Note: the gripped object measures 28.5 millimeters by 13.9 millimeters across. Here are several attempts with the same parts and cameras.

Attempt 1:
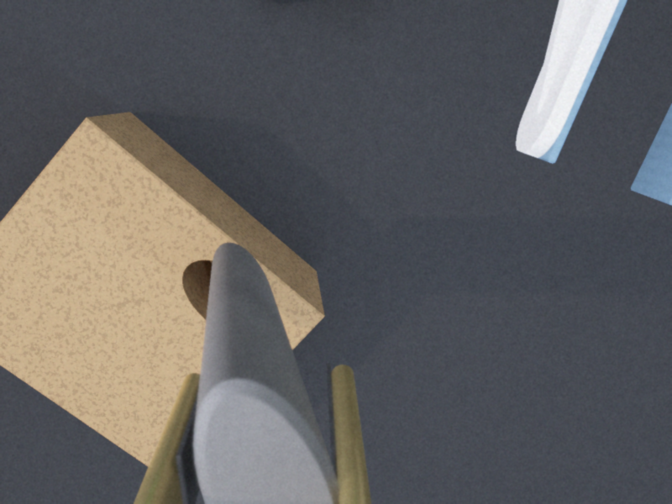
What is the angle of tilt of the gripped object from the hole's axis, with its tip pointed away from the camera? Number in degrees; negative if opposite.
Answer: 7
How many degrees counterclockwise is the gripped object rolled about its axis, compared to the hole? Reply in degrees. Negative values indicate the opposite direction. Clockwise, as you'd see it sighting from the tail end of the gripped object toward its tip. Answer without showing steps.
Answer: -27
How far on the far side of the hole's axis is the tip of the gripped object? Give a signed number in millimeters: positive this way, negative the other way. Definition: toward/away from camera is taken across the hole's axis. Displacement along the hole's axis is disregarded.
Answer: -7.7
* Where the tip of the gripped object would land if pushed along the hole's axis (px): (246, 279)
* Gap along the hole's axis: 10.0 mm

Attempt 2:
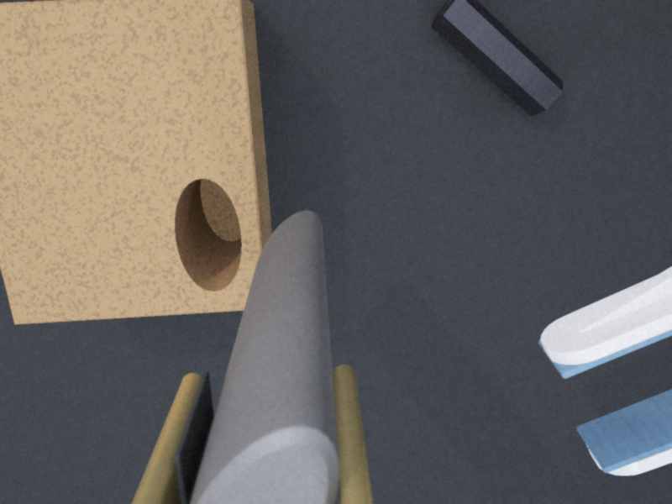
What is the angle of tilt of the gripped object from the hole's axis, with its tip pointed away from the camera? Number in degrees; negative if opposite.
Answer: 2
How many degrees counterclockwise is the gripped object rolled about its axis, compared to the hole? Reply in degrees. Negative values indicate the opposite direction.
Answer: -32
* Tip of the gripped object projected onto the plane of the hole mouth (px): (288, 247)
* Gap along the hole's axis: 8.0 mm
